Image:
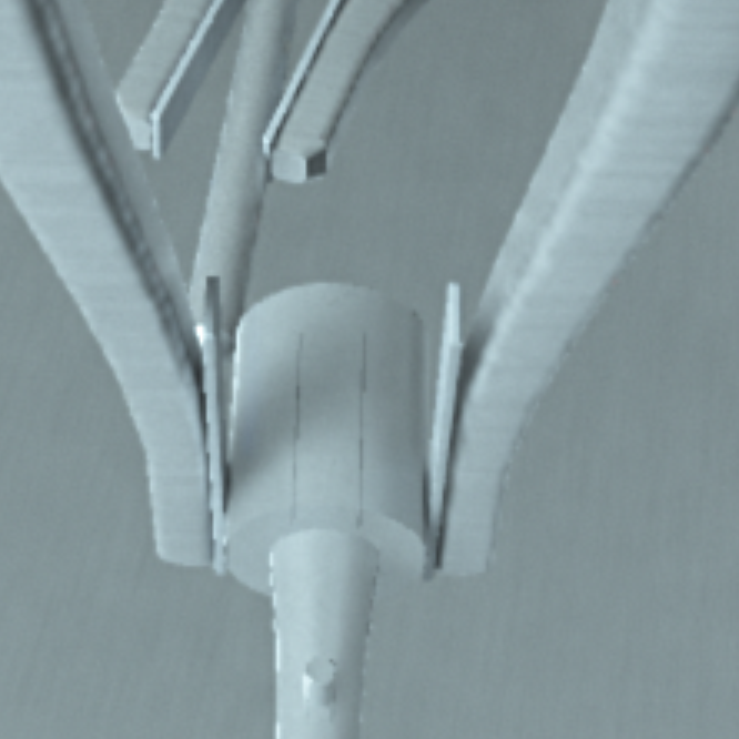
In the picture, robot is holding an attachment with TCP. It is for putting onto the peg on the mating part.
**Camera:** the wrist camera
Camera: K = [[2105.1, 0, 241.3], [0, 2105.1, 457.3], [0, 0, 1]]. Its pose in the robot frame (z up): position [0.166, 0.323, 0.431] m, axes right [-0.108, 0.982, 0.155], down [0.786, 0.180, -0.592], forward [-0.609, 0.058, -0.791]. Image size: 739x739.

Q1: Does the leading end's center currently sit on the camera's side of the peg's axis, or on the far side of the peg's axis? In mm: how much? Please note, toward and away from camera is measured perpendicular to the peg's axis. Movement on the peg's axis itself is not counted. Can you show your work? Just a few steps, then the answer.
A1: Leading end at [331, 338], peg at [206, 355]
Gap along the axis ≈ 1.5 mm
Pushed straight on, it lands at [333, 326]
Its miss has a component of 49.3 px towards the camera
Scale that way ≈ 7.55 px/mm
Offset = 49.3 / 7.55 = 6.5 mm
Answer: Camera's side, 6.5 mm
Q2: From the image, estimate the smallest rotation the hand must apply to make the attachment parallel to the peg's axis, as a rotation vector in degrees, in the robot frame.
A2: [0, -8, -6]
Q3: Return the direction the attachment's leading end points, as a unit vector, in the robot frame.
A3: [-0.99, -0.07, 0.09]
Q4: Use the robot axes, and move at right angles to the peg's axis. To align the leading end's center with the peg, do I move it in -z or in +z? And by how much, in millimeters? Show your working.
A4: Move right ≈ -11.0 mm, along [0.02, 1.00, 0.06]
Move away from the camera ≈ 6.5 mm, along [0.05, 0.06, -1.00]
z: -11.0 × 0.06 + 6.5 × -1.0 = -7.2 mm
Answer: -z, 7.2 mm
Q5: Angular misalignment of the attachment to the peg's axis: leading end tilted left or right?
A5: Left
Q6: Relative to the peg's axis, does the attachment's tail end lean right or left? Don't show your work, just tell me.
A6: Right
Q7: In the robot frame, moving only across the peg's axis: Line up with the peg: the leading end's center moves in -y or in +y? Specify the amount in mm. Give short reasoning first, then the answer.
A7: Move right ≈ -11.0 mm, along [0.02, 1.00, 0.06]
Move away from the camera ≈ 6.5 mm, along [0.05, 0.06, -1.00]
y: -11.0 × 1.0 + 6.5 × 0.06 = -10.6 mm
Answer: -y, 10.6 mm
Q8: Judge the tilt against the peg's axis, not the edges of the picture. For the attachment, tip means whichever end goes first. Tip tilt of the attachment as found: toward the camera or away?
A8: As found, the tip is tilted 8° toward the camera.
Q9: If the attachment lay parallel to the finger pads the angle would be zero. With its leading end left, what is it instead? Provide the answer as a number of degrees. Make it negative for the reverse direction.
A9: 0
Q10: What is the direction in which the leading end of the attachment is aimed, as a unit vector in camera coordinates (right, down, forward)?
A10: [0.05, -0.84, 0.53]
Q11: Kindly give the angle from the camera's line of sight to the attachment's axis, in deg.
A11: 54°
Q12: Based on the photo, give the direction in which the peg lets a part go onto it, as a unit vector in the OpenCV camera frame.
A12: [0.13, -0.75, 0.65]
